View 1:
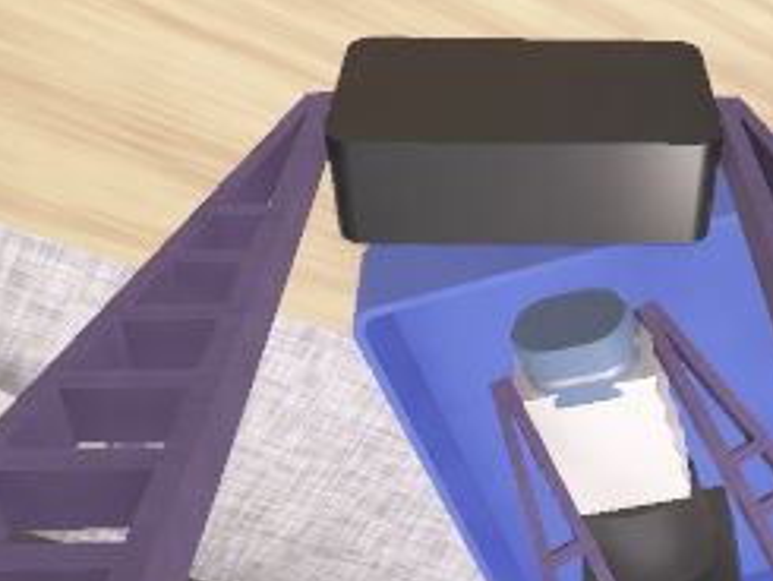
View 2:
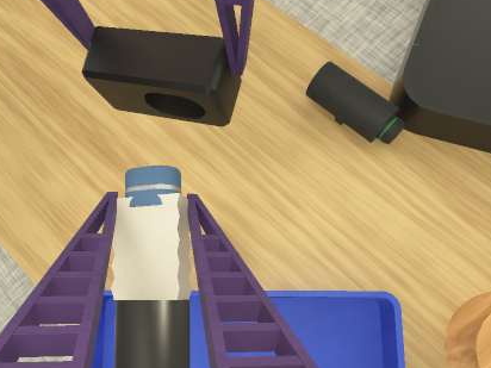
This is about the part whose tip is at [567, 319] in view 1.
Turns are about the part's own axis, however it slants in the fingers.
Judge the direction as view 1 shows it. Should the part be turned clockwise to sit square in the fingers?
No

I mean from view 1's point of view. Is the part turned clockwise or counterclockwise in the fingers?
Clockwise
